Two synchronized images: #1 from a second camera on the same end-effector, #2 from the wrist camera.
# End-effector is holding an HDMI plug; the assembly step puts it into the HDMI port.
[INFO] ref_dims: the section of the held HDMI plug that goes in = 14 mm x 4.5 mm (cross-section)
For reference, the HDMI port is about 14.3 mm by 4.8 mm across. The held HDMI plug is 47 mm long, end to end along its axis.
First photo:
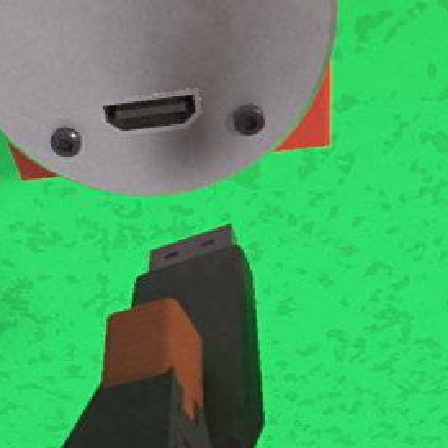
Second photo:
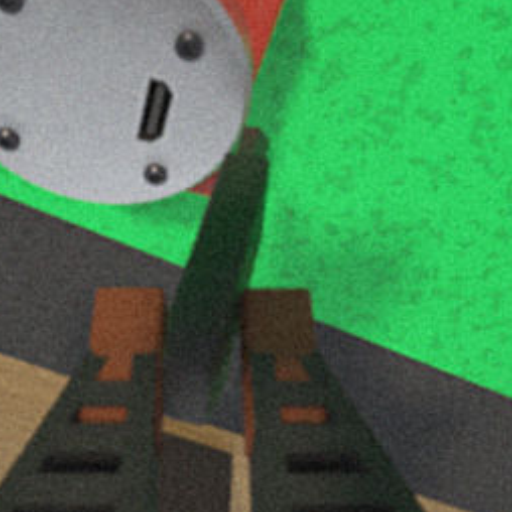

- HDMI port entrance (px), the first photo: (150, 113)
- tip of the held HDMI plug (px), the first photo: (195, 246)
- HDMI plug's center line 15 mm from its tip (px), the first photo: (193, 299)
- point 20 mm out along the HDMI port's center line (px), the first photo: (143, 189)
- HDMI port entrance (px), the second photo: (155, 113)
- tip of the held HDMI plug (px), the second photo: (255, 160)
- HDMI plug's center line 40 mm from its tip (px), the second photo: (198, 352)
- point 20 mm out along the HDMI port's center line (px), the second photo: (140, 189)
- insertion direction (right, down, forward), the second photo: [0.07, -0.77, 0.63]
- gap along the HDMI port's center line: 12.0 mm
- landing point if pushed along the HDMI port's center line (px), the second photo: (256, 116)
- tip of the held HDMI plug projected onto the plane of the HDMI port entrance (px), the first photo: (195, 202)
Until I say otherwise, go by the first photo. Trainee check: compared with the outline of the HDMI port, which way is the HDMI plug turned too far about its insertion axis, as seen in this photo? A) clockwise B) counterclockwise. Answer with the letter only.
B
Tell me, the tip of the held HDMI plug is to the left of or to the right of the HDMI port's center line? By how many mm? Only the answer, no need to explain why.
right, 8.0 mm
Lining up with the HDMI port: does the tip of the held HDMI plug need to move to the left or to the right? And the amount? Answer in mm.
left, 8.0 mm
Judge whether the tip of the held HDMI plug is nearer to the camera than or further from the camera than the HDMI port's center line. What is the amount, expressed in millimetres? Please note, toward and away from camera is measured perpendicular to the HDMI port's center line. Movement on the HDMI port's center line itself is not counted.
further, 16.7 mm
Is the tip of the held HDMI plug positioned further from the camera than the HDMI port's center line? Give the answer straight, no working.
yes
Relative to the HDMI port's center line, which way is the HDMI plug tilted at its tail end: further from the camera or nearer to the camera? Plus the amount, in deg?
nearer, 9.6°
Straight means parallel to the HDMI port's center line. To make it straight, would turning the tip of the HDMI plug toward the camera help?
Yes
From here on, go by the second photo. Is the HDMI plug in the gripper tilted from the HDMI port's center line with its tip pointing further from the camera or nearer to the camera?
further
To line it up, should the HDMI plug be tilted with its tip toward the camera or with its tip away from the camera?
Tilt it 1.6° with its tip toward the camera.
